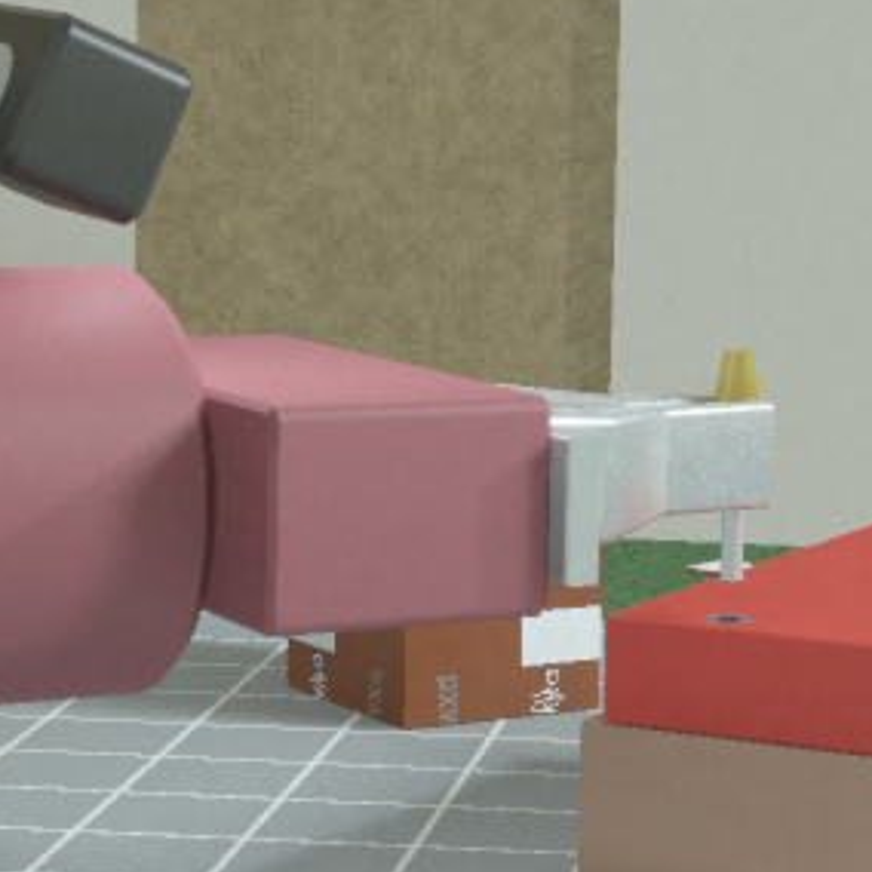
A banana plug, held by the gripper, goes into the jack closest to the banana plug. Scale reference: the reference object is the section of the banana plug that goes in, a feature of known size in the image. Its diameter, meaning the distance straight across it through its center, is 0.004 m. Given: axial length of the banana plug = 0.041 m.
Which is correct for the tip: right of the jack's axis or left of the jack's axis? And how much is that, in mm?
right, 0.3 mm
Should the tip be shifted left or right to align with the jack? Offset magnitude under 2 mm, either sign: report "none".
none
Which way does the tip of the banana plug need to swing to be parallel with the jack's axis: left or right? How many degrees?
0°
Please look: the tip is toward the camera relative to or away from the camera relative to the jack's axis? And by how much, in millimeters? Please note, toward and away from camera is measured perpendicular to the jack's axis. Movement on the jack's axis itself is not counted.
Can't tell exactly from this view: probably between 6.0 mm toward and 8.0 mm away. A closer look or another angle would help.
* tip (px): (731, 582)
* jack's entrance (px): (728, 619)
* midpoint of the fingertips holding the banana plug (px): (746, 449)
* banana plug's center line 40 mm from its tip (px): (738, 359)
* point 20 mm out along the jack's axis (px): (731, 508)
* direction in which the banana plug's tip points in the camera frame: [-0.04, 0.99, 0.14]
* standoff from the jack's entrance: 6.7 mm
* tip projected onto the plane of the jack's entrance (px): (729, 619)
